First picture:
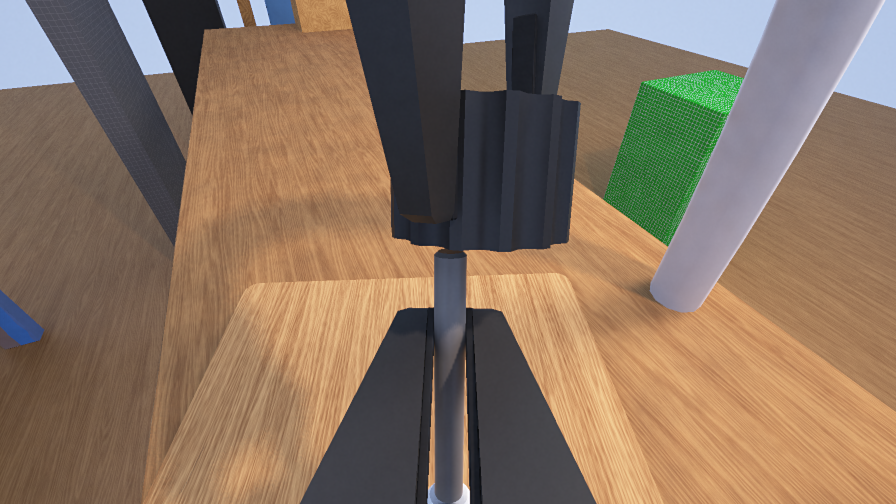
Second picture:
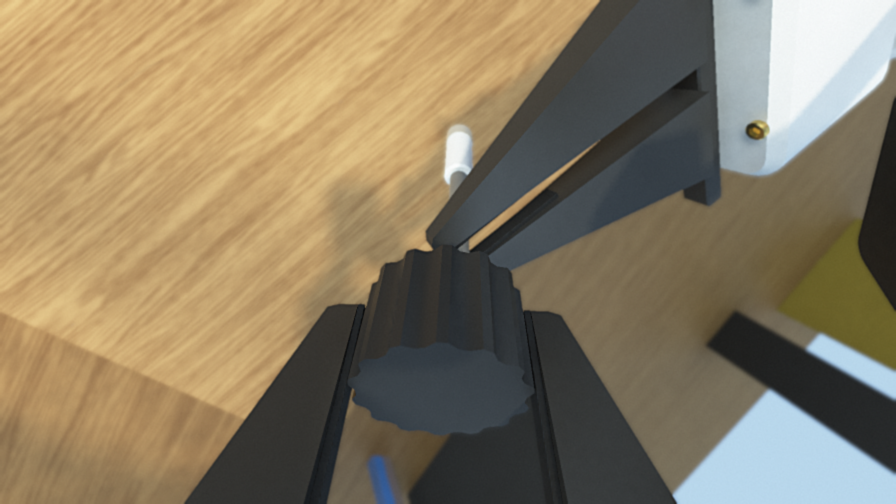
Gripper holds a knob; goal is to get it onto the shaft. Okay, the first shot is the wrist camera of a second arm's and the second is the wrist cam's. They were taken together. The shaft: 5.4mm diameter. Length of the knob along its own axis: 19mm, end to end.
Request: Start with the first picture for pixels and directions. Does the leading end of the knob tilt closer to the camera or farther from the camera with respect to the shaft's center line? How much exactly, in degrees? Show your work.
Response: If it were straight, the knob would be seen about 80° from end-on
It's seen about 80° from end-on
Its tail end leans 80 - 80 = 0°
Answer: 0°

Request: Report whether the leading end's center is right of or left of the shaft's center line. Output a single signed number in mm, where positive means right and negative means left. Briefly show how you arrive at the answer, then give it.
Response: Leading end at (478, 233), shaft at (450, 251)
Gap along the axis ≈ 3.0 mm
Pushed straight on, it lands at (478, 250)
Its miss has a component of 27.6 px right
Scale that way ≈ 6.12 px/mm
Offset = 27.6 / 6.12 = 4.5 mm
Answer: 4.5

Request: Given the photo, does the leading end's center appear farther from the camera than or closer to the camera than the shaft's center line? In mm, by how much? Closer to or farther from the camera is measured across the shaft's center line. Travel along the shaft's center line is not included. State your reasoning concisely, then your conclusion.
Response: The first picture: leading end at (478, 233), shaft at (450, 251)
The second picture: leading end at (445, 300), shaft at (457, 302)
Let g be the gap along the axis, d the offset away from the first picture's camera, and s the offset to the right in the first picture
s ≈ 4.5 mm
In the first picture it looks 3.0 mm out along the axis: 0.98 g + 0.22 d - 0.01 s = 3.0
In the second picture it looks -2.3 mm across the axis (right is positive): -0.91 d - 0.42 s = -2.3
Solving: g = 3.0 mm, d = 0.5 mm
Answer: 0.5 mm farther

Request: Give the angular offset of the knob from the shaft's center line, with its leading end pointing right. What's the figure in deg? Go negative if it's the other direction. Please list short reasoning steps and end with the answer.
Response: Leading end at (478, 233)
10 mm back along its center line: (480, 169)
If it were straight, that would be at (479, 169)
The difference has a component of 0.8 px right
At about 6.42 px/mm, that's 0.8 / 6.42 = 0.1 mm
Its tail end leans asin(0.1 / 10) = 1° that way, so its leading end points left
Answer: -1
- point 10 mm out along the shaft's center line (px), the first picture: (450, 189)
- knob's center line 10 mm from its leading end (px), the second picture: (443, 345)
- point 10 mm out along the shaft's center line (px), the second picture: (456, 344)
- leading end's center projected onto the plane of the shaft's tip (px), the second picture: (445, 289)

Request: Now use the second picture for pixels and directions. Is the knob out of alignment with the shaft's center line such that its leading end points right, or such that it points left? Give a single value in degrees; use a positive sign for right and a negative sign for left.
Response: 0
